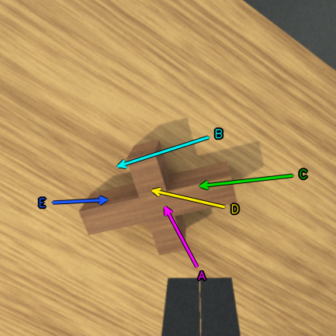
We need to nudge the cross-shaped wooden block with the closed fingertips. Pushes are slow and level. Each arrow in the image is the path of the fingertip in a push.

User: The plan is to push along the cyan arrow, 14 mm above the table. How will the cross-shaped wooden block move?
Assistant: It slides, and turns counterclockwise by about 40° (seen from above).
